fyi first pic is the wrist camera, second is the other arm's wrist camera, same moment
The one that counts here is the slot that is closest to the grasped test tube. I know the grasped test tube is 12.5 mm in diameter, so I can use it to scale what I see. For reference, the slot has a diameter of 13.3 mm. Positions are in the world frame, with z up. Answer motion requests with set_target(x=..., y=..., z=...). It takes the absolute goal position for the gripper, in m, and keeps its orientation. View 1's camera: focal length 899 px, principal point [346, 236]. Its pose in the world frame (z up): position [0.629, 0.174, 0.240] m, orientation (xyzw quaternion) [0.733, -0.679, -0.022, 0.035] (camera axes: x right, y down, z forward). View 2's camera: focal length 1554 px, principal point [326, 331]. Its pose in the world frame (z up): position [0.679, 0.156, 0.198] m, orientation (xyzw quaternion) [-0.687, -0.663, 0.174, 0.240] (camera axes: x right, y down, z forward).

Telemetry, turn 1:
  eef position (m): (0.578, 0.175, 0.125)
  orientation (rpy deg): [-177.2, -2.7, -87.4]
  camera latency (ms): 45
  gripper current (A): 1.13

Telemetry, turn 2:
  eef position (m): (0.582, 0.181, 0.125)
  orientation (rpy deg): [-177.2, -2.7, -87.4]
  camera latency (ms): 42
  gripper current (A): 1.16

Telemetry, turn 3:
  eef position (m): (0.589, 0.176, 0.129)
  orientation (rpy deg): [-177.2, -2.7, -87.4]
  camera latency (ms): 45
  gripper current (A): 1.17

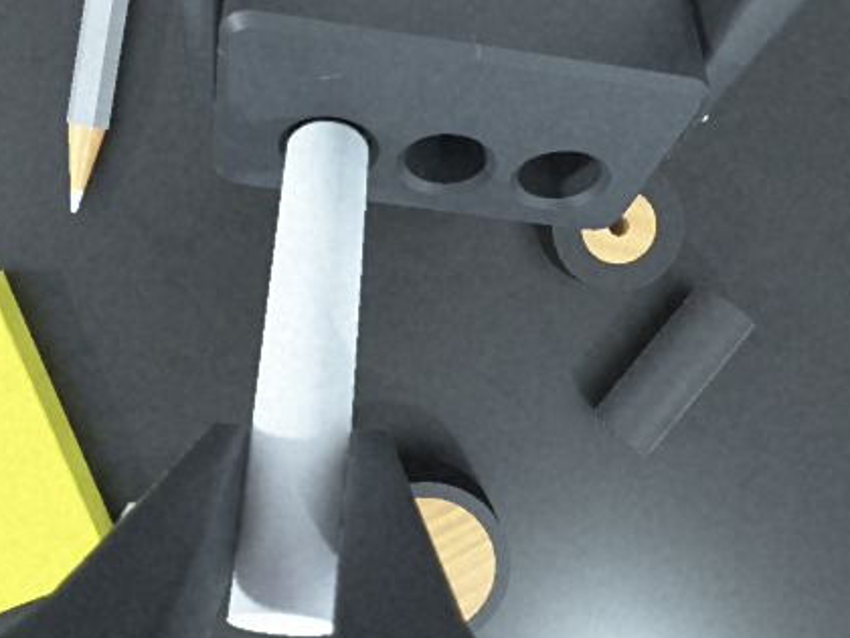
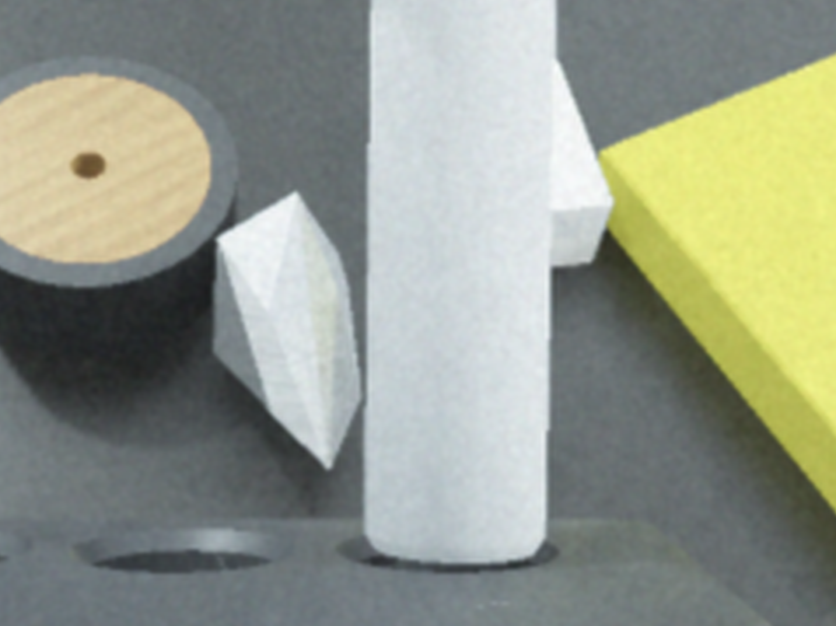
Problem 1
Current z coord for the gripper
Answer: 0.129 m
